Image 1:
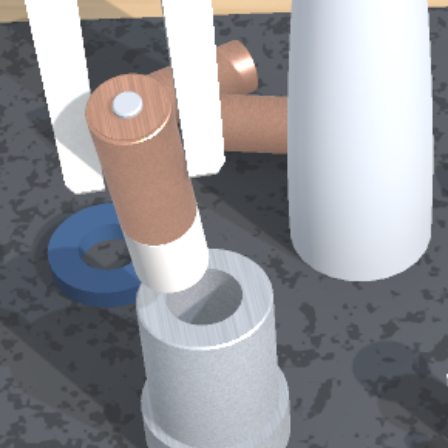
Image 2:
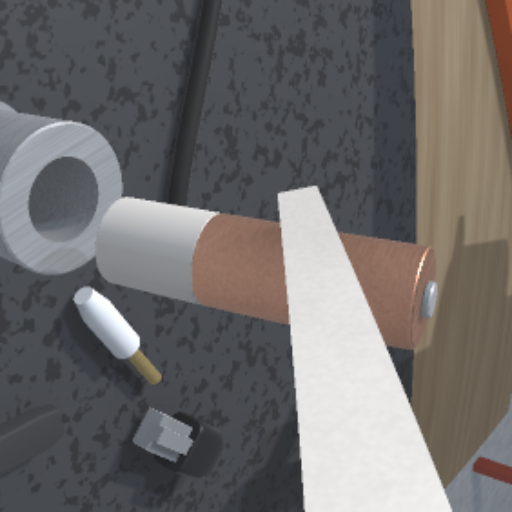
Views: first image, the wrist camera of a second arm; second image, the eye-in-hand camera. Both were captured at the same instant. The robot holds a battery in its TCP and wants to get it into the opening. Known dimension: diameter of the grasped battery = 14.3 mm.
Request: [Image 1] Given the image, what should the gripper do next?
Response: Tilt the battery's back end 4° right and 13° to the far side, pivoting on its tip. Move the battery 5.4 mm right and 0.9 mm to the far side. Then push it straight in.
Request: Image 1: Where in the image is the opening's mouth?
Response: x=204, y=296
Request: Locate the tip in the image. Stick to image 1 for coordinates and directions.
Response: x=171, y=260
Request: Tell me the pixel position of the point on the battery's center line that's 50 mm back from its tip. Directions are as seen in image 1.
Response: x=127, y=107
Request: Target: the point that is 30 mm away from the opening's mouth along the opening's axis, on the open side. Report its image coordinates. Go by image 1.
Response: x=192, y=184
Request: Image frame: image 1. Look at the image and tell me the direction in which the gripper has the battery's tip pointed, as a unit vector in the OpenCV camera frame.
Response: [0.09, 0.53, 0.84]
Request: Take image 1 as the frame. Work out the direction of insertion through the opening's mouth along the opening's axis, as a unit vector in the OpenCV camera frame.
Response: [0.04, 0.72, 0.69]
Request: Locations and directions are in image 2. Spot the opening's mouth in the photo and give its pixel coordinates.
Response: x=64, y=199
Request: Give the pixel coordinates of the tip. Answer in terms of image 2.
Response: x=120, y=240
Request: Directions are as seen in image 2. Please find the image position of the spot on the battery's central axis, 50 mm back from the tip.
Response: x=424, y=299
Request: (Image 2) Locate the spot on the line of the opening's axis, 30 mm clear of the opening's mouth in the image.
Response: x=189, y=237
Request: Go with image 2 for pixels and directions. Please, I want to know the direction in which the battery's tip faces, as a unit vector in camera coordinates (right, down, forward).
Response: [-0.86, -0.11, 0.50]
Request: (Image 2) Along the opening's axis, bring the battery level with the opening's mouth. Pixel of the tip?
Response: x=76, y=225
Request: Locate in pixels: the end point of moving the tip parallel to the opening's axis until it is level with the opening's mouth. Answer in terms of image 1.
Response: x=176, y=302
